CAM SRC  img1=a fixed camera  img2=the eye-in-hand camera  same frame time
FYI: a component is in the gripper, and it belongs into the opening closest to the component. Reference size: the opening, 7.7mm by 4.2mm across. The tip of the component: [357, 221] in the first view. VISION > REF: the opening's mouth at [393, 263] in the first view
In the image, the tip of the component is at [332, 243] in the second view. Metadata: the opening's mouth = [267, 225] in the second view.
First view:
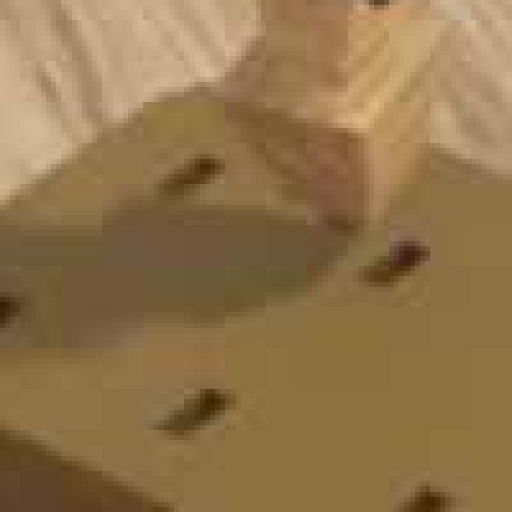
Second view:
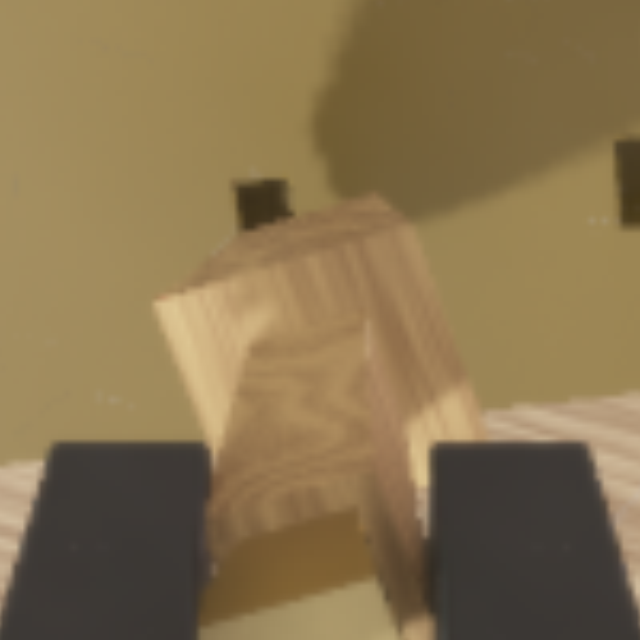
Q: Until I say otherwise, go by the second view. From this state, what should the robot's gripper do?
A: Tilt the component's rear end 3° right and 3° farther from the camera, pivoting on its leading end. Twist it 13° clockwise, as seen from its rear end. Shift the component 4.9 mm left. Then push it straight in.
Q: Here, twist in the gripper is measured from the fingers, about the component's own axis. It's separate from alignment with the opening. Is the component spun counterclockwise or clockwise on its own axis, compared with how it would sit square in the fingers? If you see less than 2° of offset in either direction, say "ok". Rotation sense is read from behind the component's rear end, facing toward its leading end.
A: Counterclockwise
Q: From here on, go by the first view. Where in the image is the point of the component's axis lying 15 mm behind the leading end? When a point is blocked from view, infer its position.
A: [340, 109]
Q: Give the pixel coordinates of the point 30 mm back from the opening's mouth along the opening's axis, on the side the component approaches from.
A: [360, 21]
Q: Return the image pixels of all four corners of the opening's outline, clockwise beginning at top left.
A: [353, 275], [402, 238], [432, 251], [383, 288]
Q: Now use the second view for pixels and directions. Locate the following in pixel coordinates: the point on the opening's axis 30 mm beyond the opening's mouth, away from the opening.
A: [275, 445]
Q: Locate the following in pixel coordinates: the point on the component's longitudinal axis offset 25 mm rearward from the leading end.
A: [326, 409]
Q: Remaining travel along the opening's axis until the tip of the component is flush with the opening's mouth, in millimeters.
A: 3.2 mm
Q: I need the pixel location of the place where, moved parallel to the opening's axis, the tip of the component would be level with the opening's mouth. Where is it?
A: [330, 223]
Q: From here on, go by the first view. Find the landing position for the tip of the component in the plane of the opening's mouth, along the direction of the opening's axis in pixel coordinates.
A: [360, 246]
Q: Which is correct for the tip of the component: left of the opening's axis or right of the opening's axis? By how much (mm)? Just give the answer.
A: 3.1 mm left
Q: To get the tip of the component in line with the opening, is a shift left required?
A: No
